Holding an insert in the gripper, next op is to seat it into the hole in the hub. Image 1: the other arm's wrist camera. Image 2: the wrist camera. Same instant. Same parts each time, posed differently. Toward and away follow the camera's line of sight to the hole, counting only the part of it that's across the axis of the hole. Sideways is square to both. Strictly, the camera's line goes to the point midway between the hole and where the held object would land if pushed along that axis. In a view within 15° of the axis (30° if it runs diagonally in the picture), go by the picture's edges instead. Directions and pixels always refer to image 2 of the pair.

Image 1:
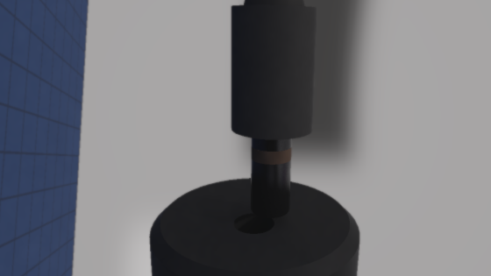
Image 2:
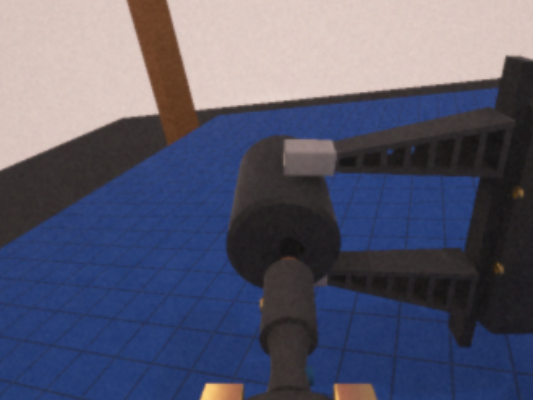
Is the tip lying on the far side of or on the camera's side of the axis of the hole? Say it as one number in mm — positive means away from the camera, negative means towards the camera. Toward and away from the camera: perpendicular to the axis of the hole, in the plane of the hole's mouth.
-3
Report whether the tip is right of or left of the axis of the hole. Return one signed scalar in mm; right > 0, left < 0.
-1
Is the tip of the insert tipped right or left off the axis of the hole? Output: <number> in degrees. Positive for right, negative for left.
2

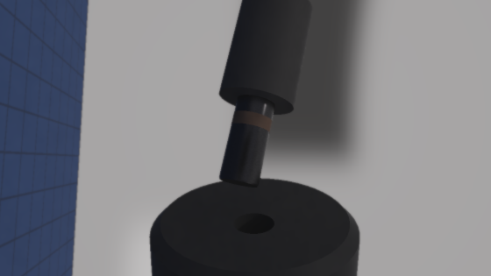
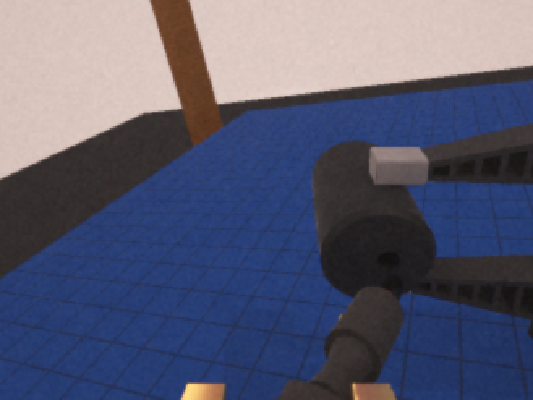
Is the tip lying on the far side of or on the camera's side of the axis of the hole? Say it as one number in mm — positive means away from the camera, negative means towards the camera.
3
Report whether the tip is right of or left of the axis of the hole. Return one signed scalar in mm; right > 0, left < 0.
-1
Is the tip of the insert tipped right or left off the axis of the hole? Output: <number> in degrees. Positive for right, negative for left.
24

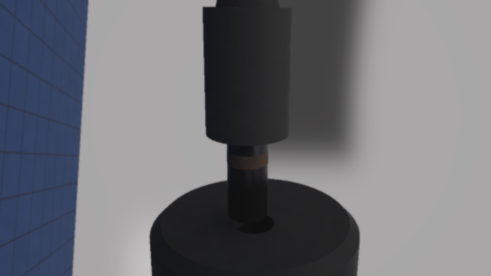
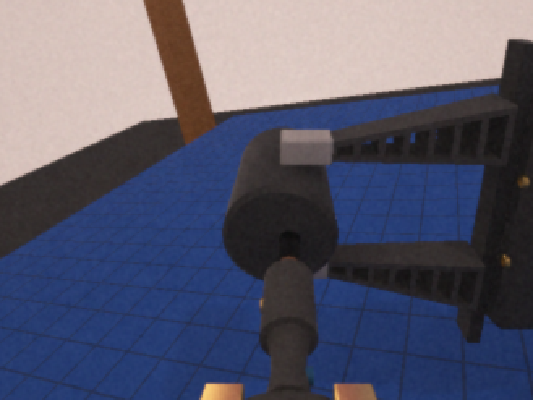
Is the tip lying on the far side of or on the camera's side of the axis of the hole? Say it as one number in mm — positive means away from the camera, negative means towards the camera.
1
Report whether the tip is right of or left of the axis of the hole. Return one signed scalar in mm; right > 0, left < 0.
0
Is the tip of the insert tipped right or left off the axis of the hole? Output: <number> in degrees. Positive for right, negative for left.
0

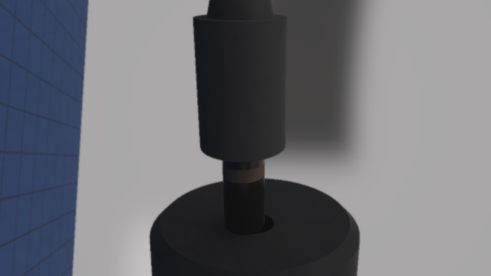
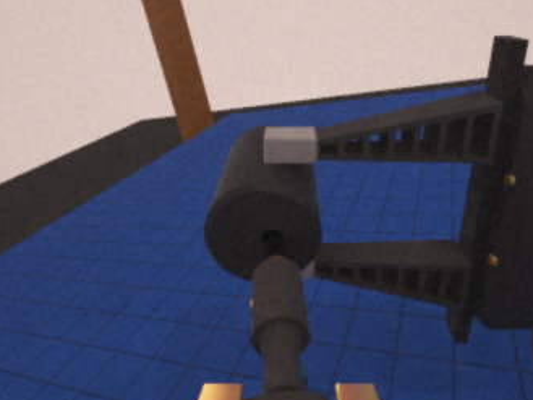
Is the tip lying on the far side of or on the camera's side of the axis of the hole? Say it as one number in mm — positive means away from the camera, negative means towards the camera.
2
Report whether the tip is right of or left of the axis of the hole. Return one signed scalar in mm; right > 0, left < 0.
1
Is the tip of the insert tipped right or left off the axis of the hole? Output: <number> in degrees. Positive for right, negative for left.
-4
